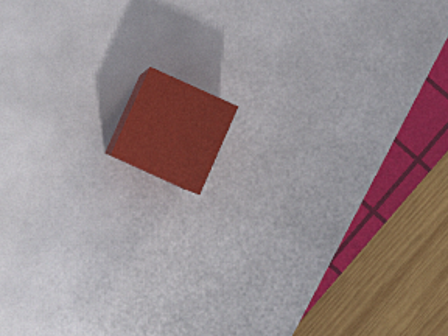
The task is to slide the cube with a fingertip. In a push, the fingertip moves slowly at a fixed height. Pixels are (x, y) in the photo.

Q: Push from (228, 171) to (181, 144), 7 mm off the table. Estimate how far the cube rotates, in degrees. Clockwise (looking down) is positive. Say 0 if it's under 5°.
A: 0

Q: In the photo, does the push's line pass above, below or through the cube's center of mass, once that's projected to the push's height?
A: Through it

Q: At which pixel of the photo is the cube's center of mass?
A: (167, 131)

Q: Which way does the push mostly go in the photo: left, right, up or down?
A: left
